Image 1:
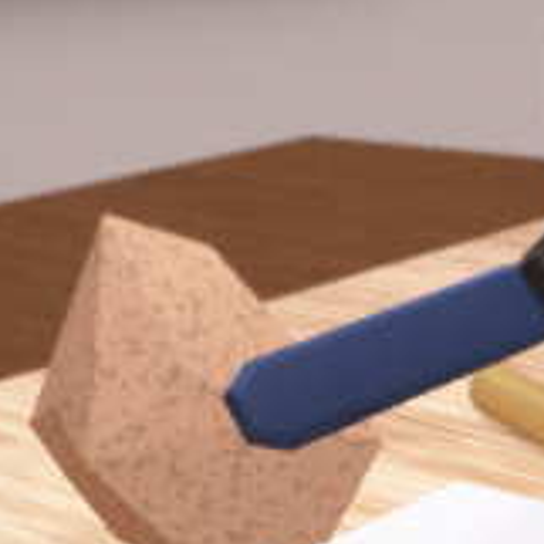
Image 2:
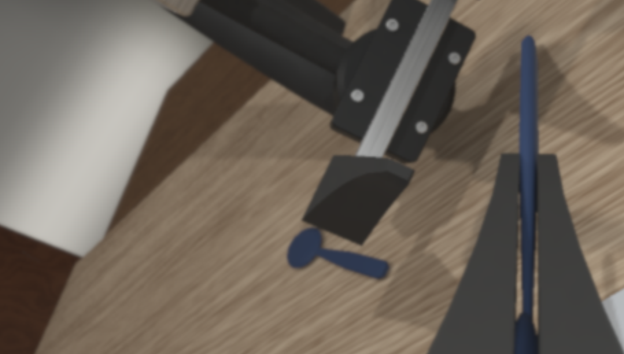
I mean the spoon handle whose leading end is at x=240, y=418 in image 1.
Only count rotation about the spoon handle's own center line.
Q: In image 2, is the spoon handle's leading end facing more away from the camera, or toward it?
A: away

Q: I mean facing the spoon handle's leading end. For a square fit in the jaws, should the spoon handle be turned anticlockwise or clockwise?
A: anticlockwise

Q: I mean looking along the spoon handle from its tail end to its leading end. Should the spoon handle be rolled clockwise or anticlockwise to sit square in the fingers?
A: clockwise
